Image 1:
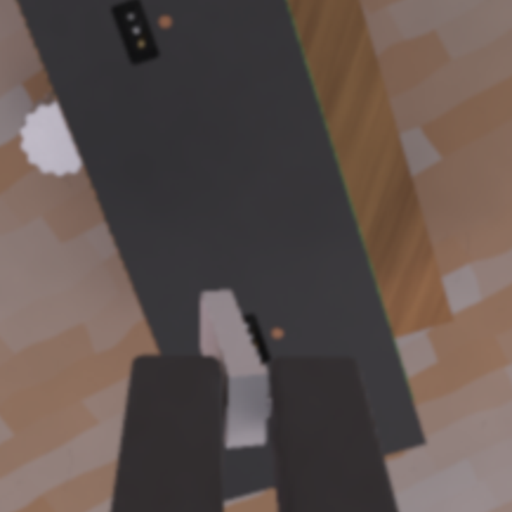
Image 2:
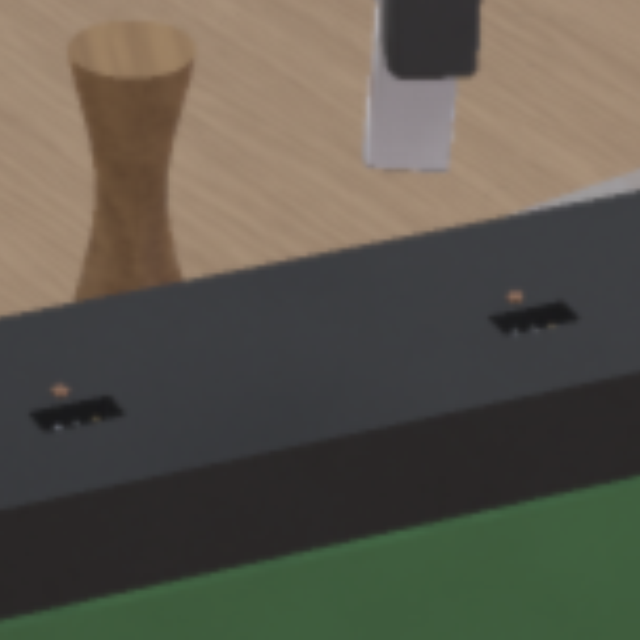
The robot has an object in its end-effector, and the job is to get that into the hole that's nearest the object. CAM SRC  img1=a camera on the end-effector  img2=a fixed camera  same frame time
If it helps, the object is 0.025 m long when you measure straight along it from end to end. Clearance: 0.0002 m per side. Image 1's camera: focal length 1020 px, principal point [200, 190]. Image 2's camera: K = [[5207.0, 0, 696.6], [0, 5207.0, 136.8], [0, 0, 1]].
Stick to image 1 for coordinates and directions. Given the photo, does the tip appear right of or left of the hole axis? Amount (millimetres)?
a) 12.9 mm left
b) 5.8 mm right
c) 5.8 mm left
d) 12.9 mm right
c
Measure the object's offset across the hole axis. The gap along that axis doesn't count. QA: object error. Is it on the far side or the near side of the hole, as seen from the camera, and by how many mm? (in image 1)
Near side, 18.4 mm
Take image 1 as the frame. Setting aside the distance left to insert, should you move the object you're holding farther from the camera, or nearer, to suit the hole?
Farther
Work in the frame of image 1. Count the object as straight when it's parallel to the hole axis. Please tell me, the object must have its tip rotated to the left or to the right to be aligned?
To the right.
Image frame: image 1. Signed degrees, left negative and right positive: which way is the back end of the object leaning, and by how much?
+10°
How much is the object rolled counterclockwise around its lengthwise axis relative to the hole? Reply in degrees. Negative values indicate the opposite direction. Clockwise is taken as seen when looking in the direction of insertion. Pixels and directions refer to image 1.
-20
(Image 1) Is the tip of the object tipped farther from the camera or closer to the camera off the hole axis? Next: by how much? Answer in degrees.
5° closer
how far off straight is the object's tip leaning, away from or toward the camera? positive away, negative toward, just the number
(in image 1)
-5°
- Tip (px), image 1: [215, 318]
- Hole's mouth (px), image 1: [250, 340]
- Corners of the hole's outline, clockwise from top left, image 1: [227, 320], [254, 312], [272, 360], [245, 368]
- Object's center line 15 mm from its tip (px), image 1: [233, 371]
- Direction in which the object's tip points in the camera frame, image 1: [-0.17, -0.41, 0.90]
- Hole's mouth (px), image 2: [534, 318]
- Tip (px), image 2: [404, 165]
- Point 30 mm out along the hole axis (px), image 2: [543, 111]
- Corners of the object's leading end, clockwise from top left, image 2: [361, 156], [444, 161], [448, 174], [364, 169]
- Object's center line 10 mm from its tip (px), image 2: [412, 88]
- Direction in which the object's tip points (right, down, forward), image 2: [-0.11, 0.95, 0.28]
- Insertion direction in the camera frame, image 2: [-0.05, 0.89, 0.46]
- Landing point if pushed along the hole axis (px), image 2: [399, 348]
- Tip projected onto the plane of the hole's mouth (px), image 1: [215, 253]
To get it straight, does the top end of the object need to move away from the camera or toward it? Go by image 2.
Toward
